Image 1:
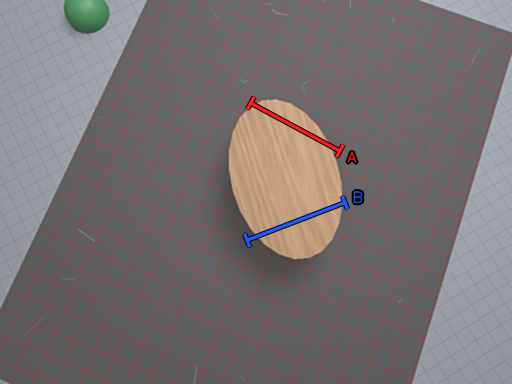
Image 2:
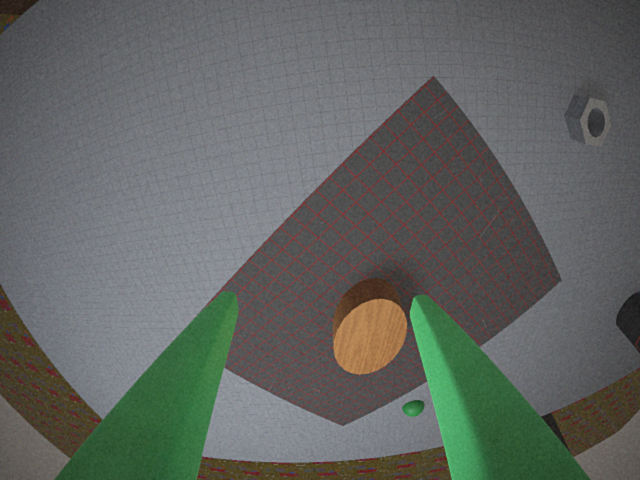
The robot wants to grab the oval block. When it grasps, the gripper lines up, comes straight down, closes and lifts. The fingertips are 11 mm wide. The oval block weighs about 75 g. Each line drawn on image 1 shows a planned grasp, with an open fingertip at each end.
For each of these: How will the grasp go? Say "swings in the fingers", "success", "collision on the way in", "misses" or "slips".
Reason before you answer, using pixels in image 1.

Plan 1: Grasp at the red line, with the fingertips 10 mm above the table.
Open fingertips: (250, 103) and (339, 151)
Way in: clear.
The fingers overlap it by 18 mm from their tips.
They meet a corner or a slope.
That's too steep for friction to hold.
Answer: slips
